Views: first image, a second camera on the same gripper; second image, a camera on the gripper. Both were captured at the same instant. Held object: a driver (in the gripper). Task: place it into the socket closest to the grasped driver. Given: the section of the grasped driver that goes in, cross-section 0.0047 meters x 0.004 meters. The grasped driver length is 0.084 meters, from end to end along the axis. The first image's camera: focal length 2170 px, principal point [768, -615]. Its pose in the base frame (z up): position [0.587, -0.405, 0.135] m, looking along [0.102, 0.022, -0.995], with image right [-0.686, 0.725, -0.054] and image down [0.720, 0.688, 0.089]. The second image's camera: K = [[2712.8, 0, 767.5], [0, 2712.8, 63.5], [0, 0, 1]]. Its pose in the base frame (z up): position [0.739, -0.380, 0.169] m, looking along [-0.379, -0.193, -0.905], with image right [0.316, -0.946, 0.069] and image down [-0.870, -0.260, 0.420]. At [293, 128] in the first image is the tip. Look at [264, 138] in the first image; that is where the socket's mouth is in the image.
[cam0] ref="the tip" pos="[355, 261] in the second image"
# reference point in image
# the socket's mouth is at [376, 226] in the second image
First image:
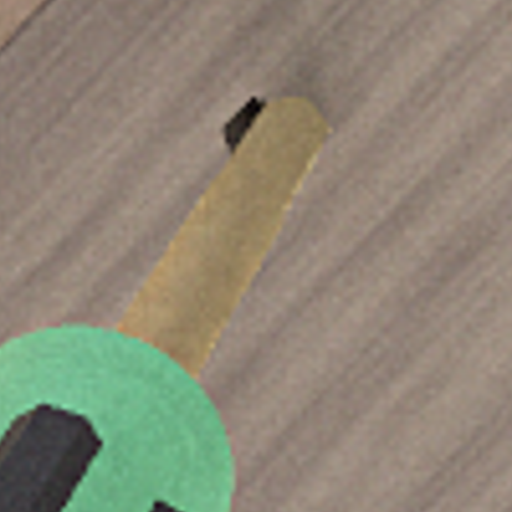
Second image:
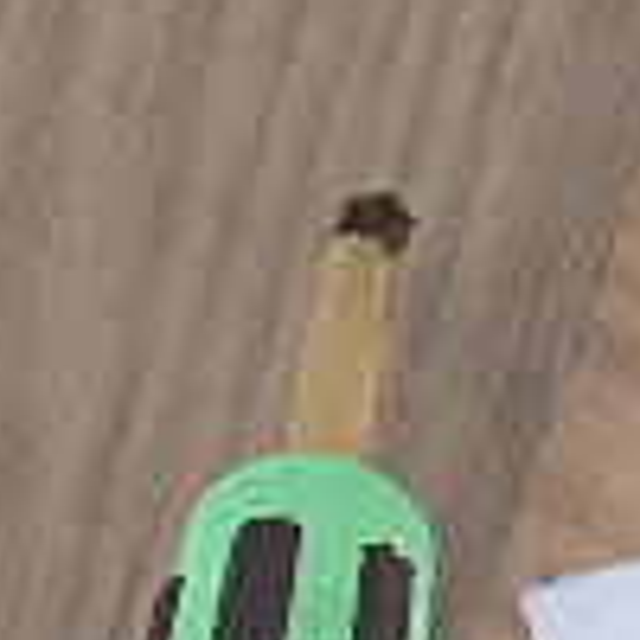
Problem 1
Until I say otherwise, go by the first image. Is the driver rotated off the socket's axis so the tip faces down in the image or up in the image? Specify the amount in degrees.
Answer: up, 0.9 degrees

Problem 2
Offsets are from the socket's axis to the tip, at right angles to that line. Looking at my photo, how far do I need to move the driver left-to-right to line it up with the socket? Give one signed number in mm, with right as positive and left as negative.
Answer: -2.1 mm

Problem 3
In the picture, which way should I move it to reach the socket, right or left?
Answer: left

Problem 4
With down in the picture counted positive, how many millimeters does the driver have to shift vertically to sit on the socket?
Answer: 1.2 mm

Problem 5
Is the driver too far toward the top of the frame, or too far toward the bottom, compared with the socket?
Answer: Too far toward the top

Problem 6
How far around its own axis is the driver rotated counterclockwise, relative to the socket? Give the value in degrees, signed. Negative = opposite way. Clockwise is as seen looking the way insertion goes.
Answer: 19.8

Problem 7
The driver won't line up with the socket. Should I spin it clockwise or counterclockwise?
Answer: Spin it 19.8° clockwise.
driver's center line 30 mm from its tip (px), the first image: [117, 415]
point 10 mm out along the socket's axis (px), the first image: [213, 216]
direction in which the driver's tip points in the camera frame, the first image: [0.06, -0.11, 0.99]
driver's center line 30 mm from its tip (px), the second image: [315, 515]
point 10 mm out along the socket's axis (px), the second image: [366, 302]
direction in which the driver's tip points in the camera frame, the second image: [-0.06, -0.41, 0.91]
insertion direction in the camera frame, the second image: [-0.07, -0.42, 0.90]
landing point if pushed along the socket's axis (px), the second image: [356, 253]
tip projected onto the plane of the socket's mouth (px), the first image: [298, 120]
